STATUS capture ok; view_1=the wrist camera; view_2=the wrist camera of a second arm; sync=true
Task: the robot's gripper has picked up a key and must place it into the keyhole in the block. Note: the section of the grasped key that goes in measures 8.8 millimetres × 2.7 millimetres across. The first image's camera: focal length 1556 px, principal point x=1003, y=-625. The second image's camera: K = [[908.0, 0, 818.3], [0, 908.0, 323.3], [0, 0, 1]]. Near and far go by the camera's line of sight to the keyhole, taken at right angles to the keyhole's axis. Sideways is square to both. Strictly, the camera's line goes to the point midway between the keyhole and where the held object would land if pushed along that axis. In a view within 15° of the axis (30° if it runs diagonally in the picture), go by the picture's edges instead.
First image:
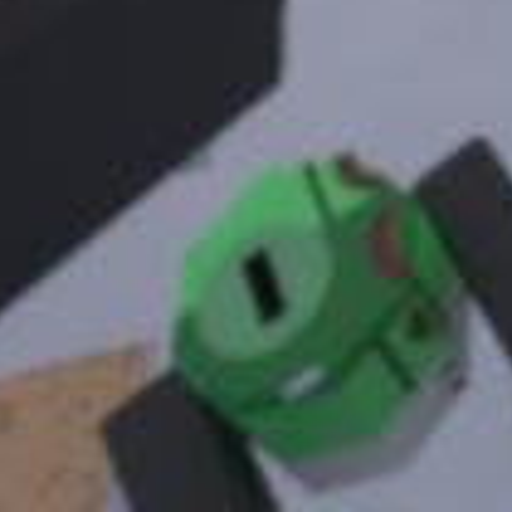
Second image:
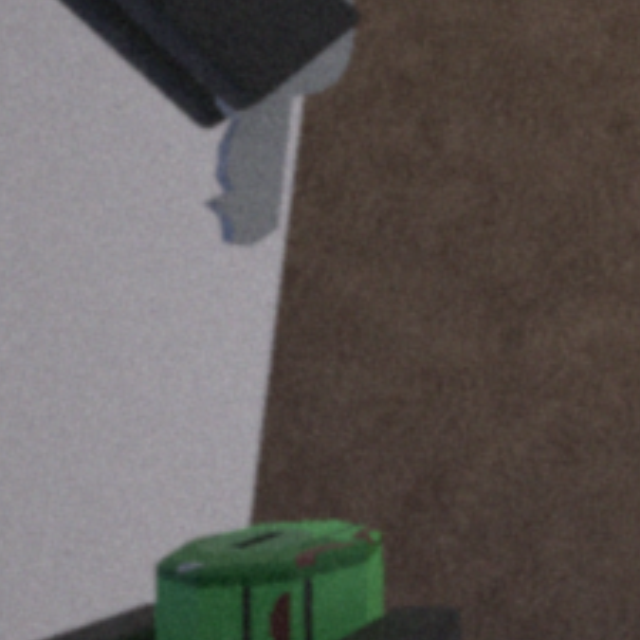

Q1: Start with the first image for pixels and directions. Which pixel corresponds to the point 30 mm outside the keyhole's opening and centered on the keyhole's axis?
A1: x=172, y=172

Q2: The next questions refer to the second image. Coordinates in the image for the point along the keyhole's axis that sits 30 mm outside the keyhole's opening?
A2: x=255, y=337

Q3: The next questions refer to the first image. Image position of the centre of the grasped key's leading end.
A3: x=198, y=158

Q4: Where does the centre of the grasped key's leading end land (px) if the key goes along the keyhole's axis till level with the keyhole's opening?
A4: x=329, y=328

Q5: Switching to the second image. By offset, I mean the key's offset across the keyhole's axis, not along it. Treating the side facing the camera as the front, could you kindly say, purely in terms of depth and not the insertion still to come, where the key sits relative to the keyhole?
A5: In front of it

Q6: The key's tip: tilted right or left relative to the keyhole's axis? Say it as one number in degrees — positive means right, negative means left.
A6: -6

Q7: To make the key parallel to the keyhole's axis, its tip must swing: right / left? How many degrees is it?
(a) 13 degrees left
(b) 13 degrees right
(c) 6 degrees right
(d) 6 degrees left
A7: c

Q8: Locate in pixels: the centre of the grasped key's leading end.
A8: x=238, y=244

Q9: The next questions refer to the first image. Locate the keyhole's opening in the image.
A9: x=264, y=286

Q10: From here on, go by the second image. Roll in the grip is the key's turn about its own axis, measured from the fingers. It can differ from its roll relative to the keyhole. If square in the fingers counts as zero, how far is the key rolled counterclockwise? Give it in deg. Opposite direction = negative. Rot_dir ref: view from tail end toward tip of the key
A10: 17

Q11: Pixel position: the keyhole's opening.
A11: x=257, y=540

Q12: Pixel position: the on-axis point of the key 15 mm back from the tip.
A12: x=250, y=137

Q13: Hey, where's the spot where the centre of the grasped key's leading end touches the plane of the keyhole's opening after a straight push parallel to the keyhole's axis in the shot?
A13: x=240, y=558

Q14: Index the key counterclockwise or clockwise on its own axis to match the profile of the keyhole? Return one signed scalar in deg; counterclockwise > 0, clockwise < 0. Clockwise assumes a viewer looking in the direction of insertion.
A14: 21

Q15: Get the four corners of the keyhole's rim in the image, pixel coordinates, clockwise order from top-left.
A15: x=223, y=547, x=269, y=532, x=288, y=533, x=243, y=548

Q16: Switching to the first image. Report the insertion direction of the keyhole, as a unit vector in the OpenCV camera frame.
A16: [0.02, 0.77, 0.64]
